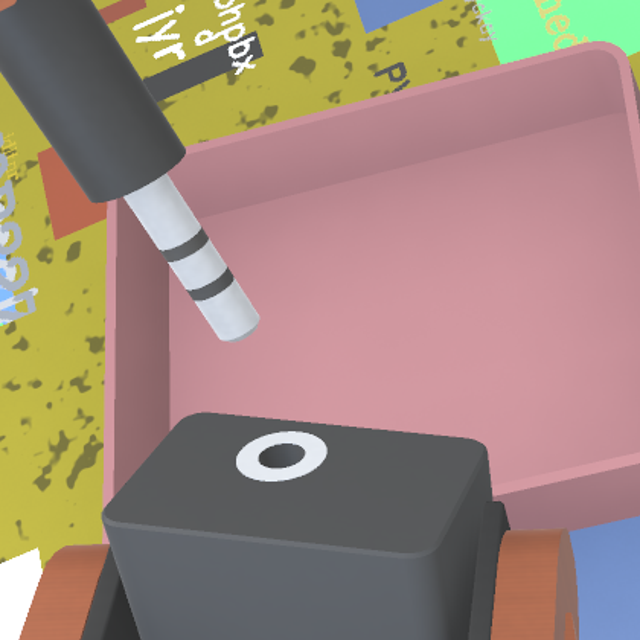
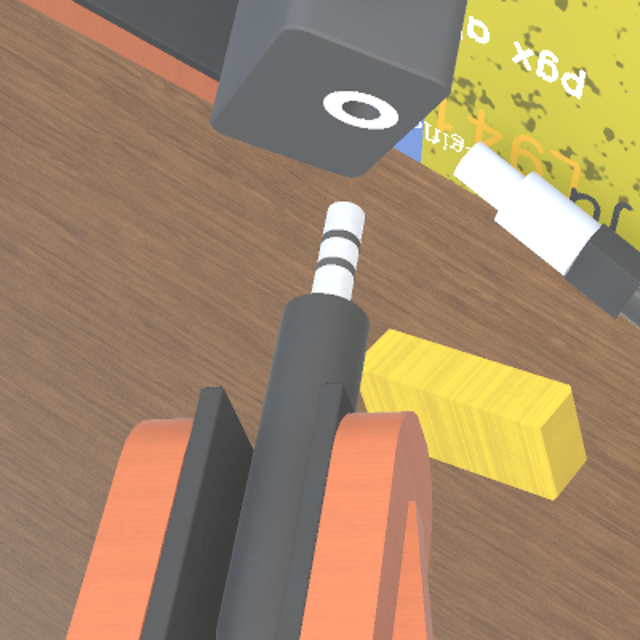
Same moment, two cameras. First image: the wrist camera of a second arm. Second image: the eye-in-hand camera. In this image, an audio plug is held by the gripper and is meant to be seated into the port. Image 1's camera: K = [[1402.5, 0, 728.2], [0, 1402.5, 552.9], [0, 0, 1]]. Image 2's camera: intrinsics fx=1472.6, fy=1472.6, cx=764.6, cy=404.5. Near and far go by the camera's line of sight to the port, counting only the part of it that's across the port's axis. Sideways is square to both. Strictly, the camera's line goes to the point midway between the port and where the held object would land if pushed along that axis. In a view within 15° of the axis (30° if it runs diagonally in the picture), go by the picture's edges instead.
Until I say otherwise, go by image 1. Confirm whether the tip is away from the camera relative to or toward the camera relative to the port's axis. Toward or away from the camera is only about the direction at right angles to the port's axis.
away
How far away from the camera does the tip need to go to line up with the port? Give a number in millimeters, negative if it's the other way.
-1
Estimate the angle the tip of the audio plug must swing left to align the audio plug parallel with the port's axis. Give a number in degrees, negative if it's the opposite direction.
19.6
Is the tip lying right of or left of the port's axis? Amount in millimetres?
left, 1 mm
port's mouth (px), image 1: [281, 456]
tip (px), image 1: [243, 332]
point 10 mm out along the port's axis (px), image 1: [258, 350]
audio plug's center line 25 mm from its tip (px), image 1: [42, 29]
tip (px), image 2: [346, 210]
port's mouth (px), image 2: [361, 110]
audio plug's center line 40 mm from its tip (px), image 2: [280, 568]
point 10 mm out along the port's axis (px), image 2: [342, 201]
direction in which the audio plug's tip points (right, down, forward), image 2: [-0.04, -0.80, 0.60]
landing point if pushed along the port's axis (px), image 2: [368, 107]
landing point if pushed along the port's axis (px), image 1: [270, 452]
